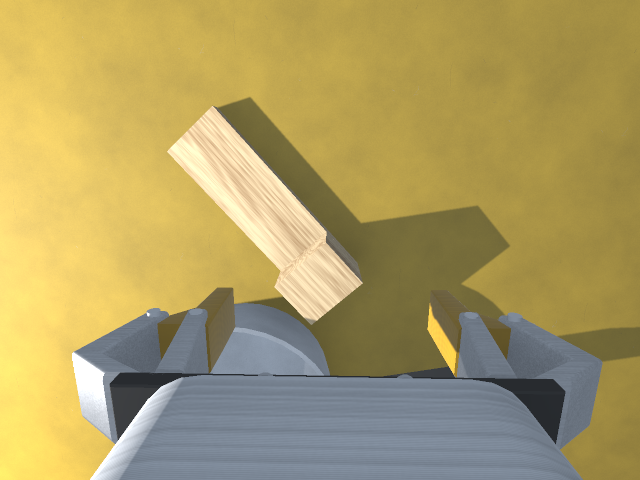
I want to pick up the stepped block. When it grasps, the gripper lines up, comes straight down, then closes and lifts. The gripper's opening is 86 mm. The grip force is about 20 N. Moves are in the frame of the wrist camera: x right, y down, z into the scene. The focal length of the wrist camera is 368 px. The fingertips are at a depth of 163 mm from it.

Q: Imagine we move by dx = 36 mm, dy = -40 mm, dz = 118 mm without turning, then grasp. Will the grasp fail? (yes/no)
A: yes
